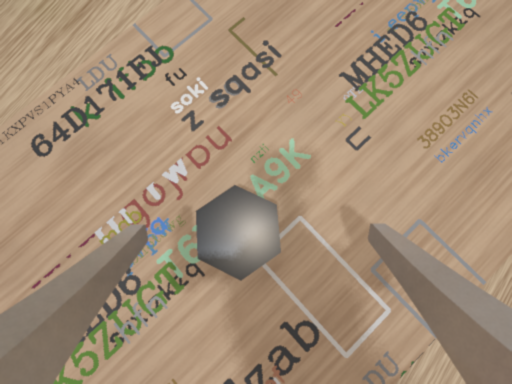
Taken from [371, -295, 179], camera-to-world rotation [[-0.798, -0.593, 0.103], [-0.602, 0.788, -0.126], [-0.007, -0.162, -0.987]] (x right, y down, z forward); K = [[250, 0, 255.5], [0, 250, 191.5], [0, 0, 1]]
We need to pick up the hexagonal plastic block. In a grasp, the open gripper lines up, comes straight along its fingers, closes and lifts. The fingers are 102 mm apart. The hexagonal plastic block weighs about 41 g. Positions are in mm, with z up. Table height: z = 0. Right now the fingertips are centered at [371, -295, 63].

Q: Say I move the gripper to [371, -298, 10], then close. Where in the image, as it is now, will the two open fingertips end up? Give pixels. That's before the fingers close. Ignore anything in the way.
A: [183, 229] and [336, 228]

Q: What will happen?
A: It's held firmly, and lifts cleanly.

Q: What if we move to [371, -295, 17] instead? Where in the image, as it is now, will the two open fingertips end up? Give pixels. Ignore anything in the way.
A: [177, 232] and [337, 231]

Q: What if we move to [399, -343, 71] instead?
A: [161, 112] and [381, 110]

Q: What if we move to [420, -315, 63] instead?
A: [98, 138] and [306, 137]

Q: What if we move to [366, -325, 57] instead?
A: [200, 190] and [406, 189]

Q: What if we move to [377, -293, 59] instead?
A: [138, 229] and [353, 229]
